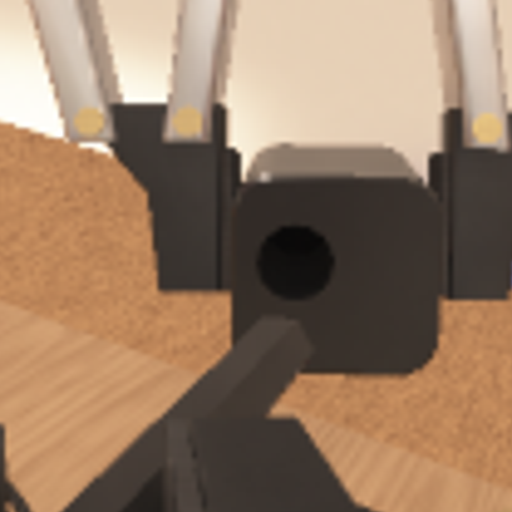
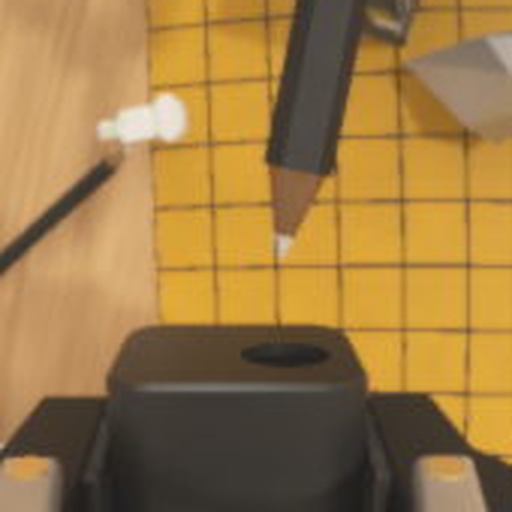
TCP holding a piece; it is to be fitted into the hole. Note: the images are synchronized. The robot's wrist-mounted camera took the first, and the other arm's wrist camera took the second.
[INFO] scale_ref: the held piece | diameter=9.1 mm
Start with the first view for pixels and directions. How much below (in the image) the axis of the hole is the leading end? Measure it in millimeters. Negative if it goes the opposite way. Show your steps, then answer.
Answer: Leading end at x=297, y=328, hole at x=295, y=263
Gap along the axis ≈ 11.3 mm
Pushed straight in, it lands at x=297, y=311
Its miss has a component of 48.4 px down in the image
Scale that way ≈ 6.67 px/mm
Offset = 48.4 / 6.67 = 7.3 mm
Final answer: 7.3
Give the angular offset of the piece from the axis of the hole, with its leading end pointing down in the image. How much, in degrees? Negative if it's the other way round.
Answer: -1
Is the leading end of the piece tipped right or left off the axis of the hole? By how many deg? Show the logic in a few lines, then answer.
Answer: Leading end at x=297, y=328
50 mm back along its center line: x=202, y=434
If it were straight, that would be at x=293, y=434
The difference has a component of 91.5 px left
At about 9.66 px/mm, that's 91.5 / 9.66 = 9.5 mm
Its tail end leans asin(9.5 / 50) = 11° that way, so its leading end points right
Final answer: right, 11°
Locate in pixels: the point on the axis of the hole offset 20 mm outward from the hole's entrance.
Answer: x=294, y=288
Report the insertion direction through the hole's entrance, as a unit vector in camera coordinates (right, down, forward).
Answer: [0.14, -0.28, 0.95]
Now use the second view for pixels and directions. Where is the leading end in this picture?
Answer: x=279, y=256
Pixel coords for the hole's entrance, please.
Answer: x=285, y=354
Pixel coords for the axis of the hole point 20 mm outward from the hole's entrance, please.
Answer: x=287, y=194
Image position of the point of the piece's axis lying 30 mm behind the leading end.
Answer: x=325, y=33
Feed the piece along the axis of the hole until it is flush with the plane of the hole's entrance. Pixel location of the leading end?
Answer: x=278, y=339
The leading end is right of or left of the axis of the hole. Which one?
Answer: left
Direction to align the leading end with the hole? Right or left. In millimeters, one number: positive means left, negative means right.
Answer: -0.9
